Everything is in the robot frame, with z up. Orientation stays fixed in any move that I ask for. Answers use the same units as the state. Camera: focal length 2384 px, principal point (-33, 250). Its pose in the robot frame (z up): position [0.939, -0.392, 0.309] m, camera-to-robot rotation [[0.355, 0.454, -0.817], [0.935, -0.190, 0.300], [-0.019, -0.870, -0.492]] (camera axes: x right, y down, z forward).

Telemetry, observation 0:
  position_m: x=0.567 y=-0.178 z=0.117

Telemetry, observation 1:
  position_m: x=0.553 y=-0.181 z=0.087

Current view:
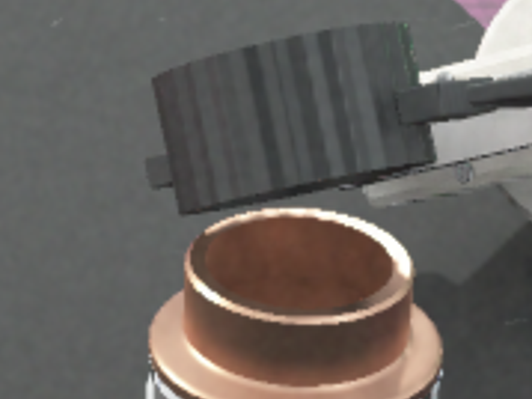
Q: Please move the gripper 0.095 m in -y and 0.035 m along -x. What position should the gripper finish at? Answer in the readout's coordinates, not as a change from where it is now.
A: x=0.518 y=-0.276 z=0.087
